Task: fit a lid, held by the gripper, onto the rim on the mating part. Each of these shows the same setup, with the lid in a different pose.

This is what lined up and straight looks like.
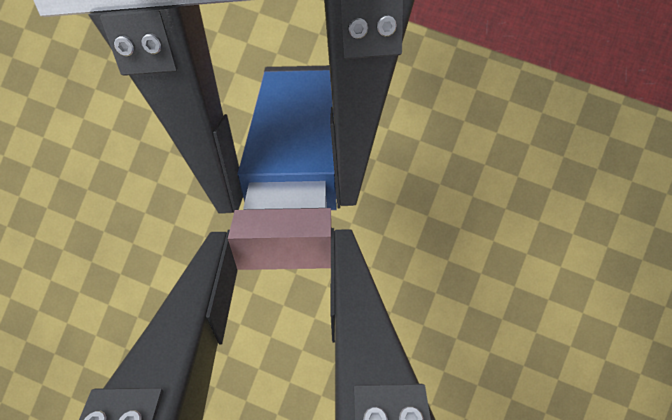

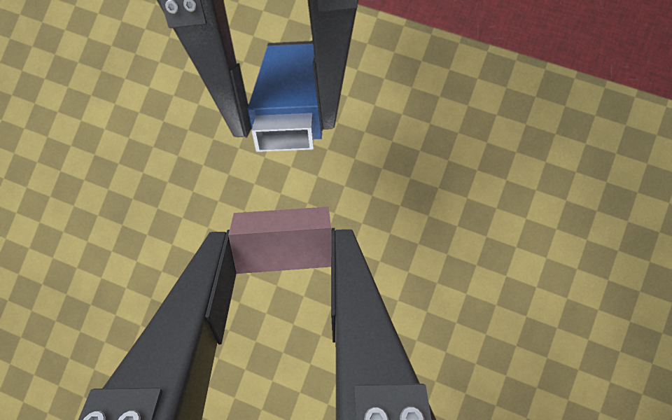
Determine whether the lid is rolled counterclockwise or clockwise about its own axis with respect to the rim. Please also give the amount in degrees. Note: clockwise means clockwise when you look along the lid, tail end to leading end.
1° clockwise
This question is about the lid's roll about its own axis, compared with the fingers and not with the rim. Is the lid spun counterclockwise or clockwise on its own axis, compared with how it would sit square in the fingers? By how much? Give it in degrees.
0°
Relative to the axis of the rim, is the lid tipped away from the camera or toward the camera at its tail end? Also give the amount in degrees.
11° toward
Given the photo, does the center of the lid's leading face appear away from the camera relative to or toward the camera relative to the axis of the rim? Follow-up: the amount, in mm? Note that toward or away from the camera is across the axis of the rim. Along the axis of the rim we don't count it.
7.6 mm toward
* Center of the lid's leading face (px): (283, 228)
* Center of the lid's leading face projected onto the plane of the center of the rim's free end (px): (296, 129)
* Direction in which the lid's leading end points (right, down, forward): [-0.08, -0.53, 0.84]

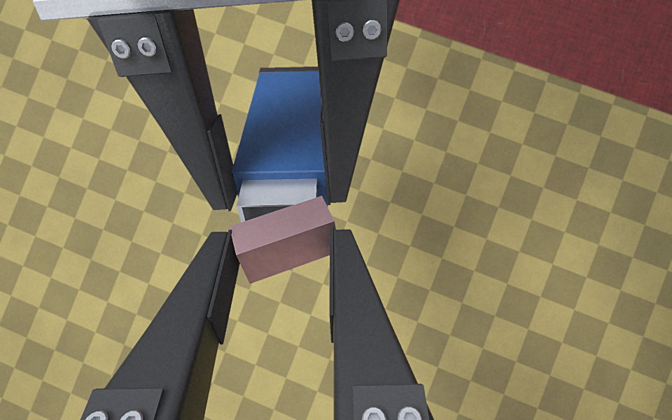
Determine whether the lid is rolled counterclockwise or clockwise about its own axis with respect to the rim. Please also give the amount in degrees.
5° counterclockwise
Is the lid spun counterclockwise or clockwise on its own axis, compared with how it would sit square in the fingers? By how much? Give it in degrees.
5° counterclockwise
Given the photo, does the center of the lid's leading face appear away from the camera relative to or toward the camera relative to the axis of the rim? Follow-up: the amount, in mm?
3.2 mm toward
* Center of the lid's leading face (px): (281, 225)
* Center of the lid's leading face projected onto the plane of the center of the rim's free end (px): (282, 211)
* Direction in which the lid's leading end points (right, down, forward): [-0.34, -0.66, 0.67]
